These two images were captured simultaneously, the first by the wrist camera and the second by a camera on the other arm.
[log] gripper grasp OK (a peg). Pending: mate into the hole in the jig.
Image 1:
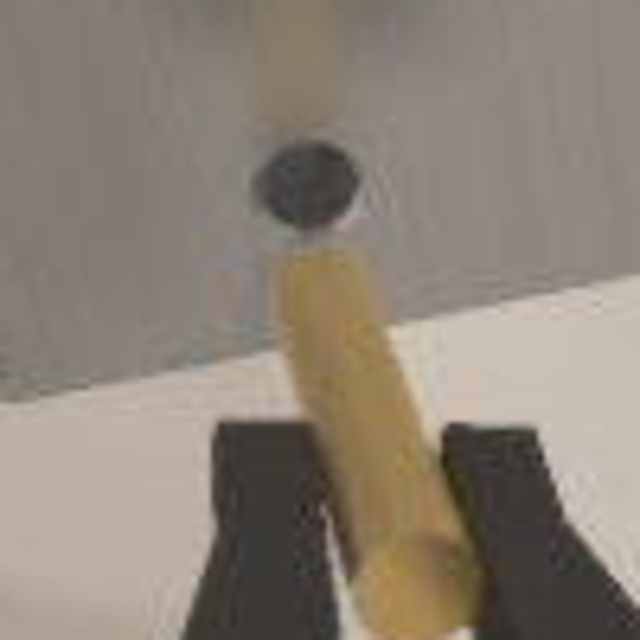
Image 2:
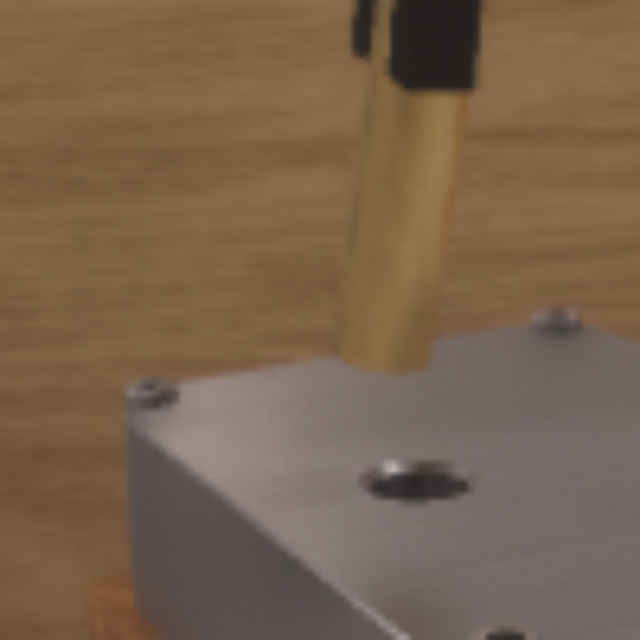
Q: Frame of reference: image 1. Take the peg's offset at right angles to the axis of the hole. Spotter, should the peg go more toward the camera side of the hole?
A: Yes
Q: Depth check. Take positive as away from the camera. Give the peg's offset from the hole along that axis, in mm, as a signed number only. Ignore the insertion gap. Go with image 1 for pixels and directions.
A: +3.6
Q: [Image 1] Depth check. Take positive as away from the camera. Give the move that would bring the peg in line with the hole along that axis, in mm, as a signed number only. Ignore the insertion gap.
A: -3.6
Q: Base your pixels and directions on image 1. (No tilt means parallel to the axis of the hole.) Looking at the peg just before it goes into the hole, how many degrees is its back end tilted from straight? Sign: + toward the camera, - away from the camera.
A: +7.8°
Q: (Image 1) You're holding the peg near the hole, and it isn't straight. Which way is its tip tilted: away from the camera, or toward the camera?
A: away
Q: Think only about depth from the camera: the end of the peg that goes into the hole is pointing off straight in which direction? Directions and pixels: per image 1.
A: Away from the camera
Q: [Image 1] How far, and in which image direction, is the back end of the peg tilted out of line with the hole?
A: 5.0° to the right
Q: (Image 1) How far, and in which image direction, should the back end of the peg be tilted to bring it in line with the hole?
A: 5.0° to the left
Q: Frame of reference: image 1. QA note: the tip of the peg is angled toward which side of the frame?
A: Left
